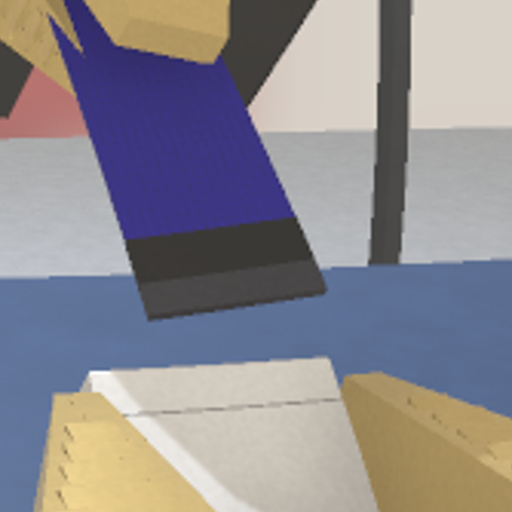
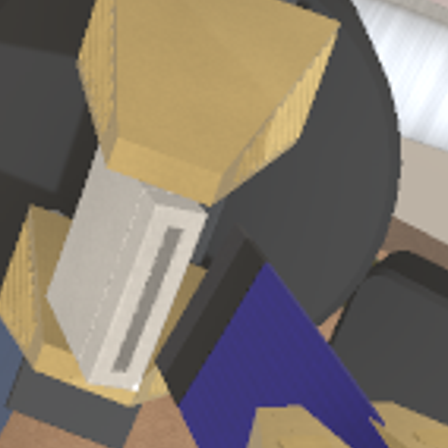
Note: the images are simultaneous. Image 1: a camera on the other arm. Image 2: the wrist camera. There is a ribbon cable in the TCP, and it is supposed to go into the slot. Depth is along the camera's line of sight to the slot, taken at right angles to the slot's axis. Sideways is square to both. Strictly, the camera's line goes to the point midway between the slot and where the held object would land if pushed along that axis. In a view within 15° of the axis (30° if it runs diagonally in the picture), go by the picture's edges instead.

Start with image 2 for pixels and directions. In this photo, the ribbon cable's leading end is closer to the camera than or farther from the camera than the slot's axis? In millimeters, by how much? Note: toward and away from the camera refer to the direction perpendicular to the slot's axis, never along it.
Closer, 2.4 mm

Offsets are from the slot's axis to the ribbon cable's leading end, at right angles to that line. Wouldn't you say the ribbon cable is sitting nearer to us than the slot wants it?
Yes
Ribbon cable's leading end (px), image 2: (197, 294)
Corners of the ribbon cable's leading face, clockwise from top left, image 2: (234, 222), (242, 225), (161, 363), (154, 360)

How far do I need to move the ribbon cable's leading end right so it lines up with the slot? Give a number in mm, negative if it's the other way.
-5.7

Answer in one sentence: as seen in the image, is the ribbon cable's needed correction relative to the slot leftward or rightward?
Its needed correction is leftward.

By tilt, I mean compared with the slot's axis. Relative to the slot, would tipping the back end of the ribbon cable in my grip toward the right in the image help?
Yes

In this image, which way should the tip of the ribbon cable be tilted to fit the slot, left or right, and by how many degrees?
Left, 2 degrees
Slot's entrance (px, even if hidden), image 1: (201, 382)

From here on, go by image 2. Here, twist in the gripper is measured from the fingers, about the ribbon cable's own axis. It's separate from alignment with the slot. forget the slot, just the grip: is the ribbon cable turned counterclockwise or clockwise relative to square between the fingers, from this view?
clockwise

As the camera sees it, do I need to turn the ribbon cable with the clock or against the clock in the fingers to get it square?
against
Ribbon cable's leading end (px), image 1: (240, 305)
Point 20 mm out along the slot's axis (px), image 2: (200, 390)
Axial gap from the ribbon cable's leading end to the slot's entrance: 7.7 mm
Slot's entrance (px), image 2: (147, 303)
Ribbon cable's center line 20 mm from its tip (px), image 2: (252, 385)
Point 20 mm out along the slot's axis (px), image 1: (154, 223)
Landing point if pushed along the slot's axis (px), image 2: (177, 264)
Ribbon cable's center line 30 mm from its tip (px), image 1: (162, 104)

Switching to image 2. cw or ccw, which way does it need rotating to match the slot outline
ccw
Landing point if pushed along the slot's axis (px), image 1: (260, 368)
